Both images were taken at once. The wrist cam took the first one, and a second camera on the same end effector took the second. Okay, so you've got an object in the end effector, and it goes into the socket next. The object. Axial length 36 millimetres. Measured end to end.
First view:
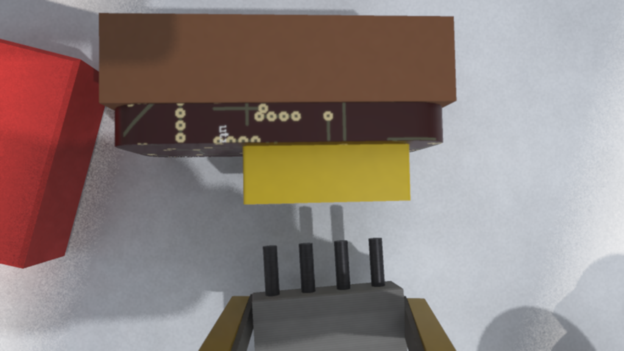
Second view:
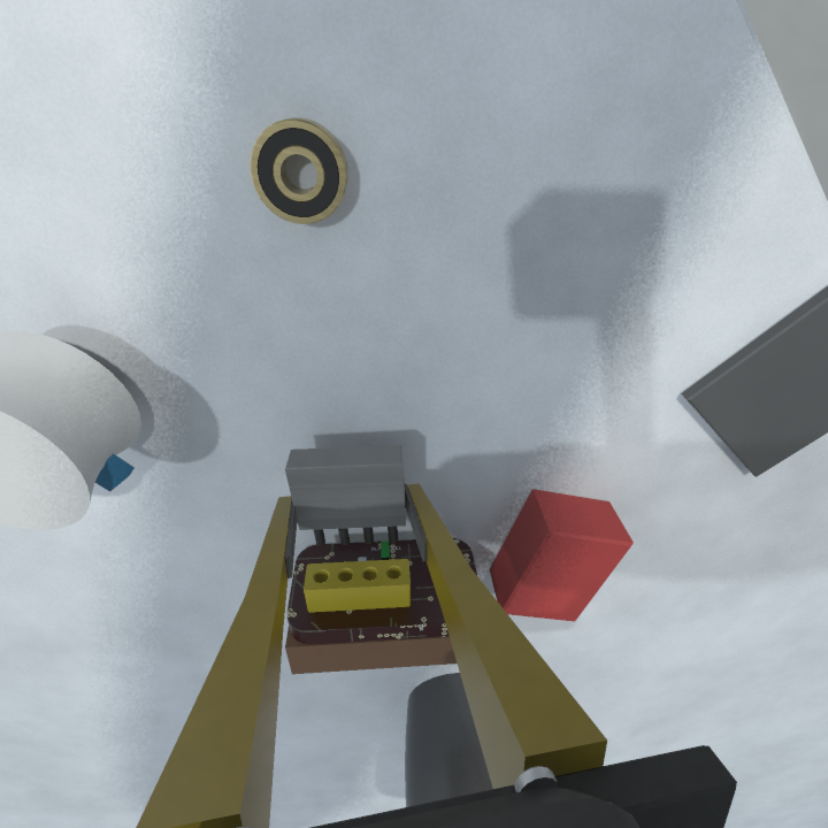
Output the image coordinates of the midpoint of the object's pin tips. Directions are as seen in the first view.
(323, 242)
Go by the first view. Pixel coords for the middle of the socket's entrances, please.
(325, 202)
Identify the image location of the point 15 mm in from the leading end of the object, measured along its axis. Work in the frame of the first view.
(327, 309)
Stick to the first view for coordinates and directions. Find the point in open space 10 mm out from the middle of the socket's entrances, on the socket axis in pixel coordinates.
(327, 249)
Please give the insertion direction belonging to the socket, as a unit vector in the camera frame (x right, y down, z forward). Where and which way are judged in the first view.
[-0.02, -1.00, 0.04]
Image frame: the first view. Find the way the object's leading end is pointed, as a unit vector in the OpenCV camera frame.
[-0.06, -1.00, 0.04]
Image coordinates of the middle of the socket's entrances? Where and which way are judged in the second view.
(357, 574)
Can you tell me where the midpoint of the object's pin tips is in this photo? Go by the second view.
(357, 541)
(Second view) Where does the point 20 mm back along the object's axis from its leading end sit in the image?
(350, 496)
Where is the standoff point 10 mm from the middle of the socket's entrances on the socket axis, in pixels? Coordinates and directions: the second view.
(355, 553)
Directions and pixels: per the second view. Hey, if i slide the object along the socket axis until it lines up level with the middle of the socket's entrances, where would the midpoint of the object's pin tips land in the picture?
(358, 559)
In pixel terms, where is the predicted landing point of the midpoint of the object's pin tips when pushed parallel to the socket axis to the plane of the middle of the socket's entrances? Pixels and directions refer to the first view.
(322, 201)
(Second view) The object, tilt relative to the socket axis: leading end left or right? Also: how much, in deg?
2.2 degrees right
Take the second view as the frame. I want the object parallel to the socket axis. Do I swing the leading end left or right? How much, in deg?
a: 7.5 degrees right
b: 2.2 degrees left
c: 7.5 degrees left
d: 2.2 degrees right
b
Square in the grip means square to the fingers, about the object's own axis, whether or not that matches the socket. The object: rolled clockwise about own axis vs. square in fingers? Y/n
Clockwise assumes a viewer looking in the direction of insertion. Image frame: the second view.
yes
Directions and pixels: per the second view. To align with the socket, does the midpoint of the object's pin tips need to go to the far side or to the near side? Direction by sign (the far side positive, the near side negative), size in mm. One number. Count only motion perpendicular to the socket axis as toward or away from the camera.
-5.9
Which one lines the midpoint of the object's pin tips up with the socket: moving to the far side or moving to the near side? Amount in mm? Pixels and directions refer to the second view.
5.9 mm to the near side
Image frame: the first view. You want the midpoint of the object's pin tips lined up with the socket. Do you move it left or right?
right
